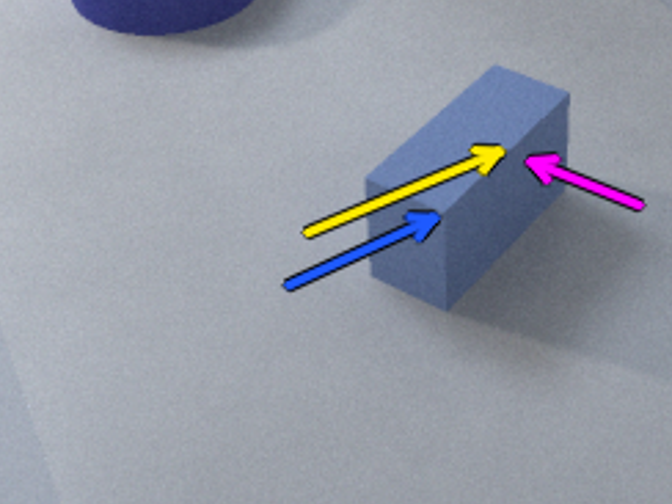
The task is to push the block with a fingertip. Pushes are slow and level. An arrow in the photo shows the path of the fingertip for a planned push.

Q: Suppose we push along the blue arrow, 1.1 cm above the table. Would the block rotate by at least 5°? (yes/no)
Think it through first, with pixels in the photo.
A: The push goes from [288, 285] to [434, 218].
In the photo, it goes mostly right.
The center of mass is at [471, 183]. Projected to the push's height, it's at [471, 200].
The push's line passes through the center of mass.
Pushing right, through the center of mass, slides it with almost no turn.
Answer: no
